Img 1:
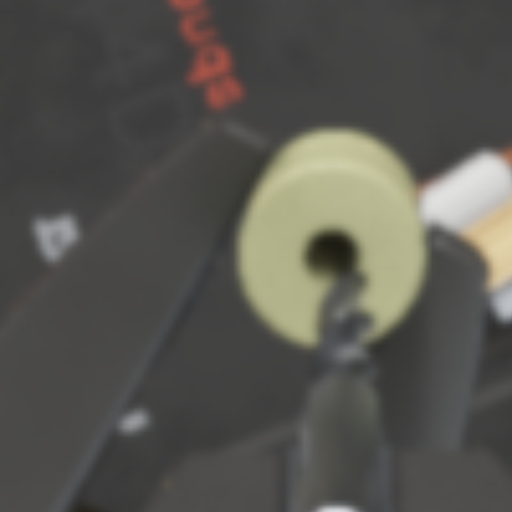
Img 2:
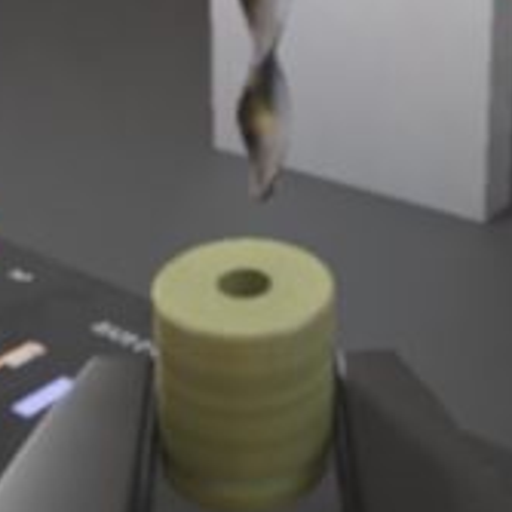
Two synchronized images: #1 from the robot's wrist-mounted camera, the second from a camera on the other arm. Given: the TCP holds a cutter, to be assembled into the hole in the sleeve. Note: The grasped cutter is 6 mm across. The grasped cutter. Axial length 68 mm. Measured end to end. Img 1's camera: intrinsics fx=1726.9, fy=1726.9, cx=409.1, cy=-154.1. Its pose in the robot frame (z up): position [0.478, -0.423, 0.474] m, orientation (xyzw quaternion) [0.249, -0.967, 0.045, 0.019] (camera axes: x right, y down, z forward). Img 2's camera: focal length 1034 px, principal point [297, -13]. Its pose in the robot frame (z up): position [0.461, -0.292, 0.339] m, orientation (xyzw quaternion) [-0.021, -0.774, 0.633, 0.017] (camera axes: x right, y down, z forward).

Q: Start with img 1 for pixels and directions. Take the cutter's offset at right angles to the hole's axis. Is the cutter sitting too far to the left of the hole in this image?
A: No
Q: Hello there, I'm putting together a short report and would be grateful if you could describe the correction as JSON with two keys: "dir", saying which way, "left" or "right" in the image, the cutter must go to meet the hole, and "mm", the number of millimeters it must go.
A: {"dir": "left", "mm": 1.8}
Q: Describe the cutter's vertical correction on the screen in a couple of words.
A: Move it up
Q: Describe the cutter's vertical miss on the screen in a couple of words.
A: Too far down
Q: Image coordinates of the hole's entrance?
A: [332, 256]
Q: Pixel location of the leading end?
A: [347, 294]
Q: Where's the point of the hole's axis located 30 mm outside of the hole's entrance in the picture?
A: [325, 330]
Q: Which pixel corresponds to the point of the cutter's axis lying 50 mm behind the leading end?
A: [340, 463]
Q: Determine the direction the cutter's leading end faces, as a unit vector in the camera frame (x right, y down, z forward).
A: [-0.03, 0.01, 1.00]
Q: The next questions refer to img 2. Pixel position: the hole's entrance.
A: [244, 283]
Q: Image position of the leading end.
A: [264, 189]
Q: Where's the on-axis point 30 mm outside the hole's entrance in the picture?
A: [242, 27]
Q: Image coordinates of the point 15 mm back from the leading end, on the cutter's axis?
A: [263, 58]
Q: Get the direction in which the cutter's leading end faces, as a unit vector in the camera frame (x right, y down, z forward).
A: [-0.01, 0.96, 0.27]
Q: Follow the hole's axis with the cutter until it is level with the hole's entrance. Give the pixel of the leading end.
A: [264, 283]
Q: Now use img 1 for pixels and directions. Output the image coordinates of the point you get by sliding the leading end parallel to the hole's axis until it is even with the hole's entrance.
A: [348, 268]
